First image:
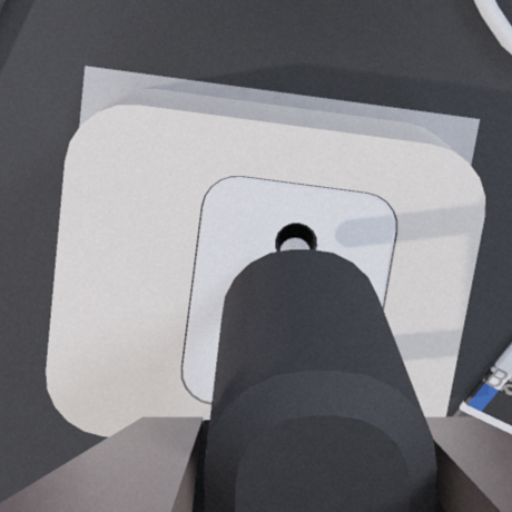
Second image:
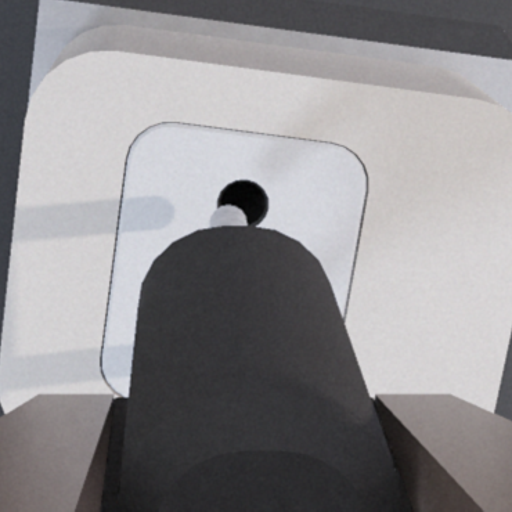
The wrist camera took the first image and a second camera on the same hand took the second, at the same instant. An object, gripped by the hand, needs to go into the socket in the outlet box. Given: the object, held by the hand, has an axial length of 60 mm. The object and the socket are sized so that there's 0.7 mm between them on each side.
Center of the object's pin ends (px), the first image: (294, 313)
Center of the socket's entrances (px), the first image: (287, 301)
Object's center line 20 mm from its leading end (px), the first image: (300, 368)
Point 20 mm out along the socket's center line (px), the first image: (292, 352)
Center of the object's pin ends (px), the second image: (227, 297)
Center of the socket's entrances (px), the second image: (231, 276)
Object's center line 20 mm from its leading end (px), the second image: (234, 370)
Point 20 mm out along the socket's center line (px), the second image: (239, 343)
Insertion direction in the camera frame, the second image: [0.00, -0.22, 0.98]
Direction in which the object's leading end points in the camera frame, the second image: [0.00, -0.22, 0.98]
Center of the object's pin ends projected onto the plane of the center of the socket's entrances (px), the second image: (225, 279)
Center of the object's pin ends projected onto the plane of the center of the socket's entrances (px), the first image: (292, 299)
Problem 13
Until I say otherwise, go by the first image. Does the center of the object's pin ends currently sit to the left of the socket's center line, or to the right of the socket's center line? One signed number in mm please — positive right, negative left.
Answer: +0.9
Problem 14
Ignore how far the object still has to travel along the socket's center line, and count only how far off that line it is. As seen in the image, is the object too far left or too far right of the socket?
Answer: Too far right
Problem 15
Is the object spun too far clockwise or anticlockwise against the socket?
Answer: anticlockwise
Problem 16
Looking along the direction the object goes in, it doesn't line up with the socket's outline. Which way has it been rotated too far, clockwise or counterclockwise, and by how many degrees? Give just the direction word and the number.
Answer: counterclockwise 8
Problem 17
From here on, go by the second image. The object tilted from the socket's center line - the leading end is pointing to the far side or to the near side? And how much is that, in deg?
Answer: 0°
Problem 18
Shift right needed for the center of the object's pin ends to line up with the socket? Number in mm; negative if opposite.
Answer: +0.9
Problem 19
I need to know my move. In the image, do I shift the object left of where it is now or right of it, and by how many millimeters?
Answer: Right of it, 0.9 mm
